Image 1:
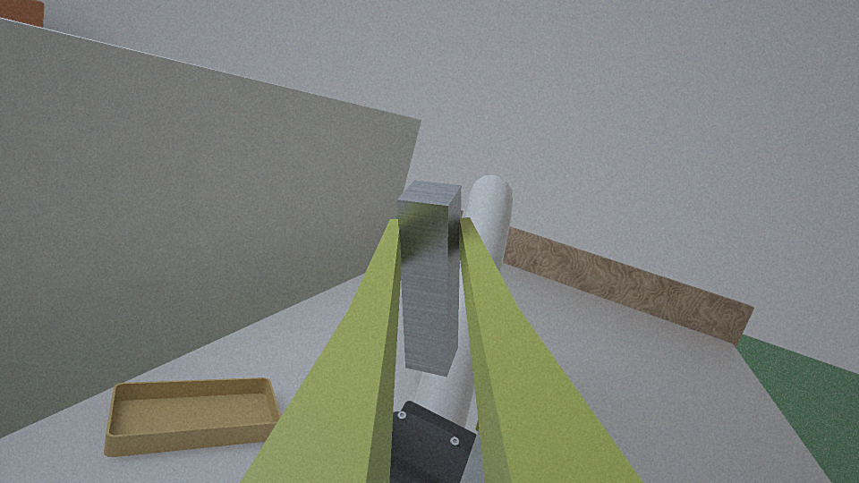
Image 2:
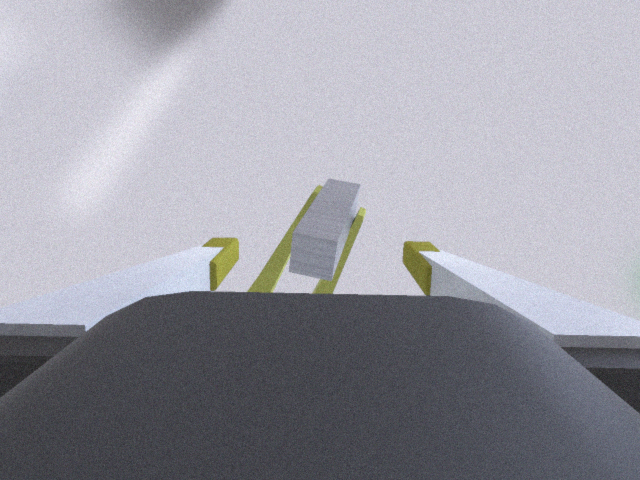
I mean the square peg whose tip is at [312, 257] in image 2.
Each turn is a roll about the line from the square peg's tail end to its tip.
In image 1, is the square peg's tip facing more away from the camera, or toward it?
away

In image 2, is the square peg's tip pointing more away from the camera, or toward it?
toward

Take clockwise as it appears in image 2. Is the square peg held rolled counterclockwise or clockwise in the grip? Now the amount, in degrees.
18° counterclockwise
